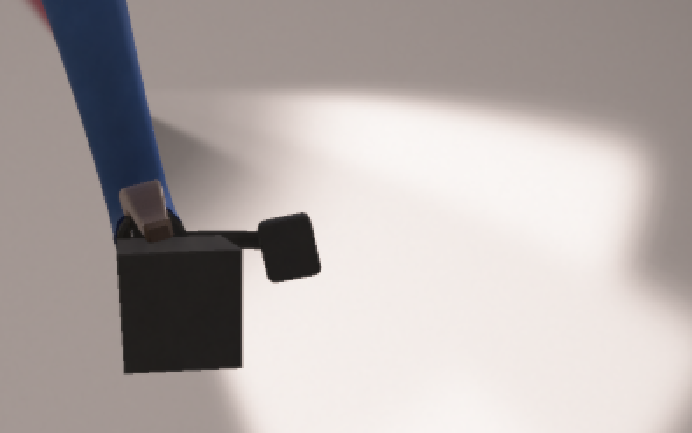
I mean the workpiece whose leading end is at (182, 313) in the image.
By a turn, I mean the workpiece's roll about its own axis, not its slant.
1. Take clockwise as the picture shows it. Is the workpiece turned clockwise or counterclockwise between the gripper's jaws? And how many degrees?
11.8° clockwise
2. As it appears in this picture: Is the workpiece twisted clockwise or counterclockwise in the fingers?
Clockwise
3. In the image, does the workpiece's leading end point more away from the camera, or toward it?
Toward
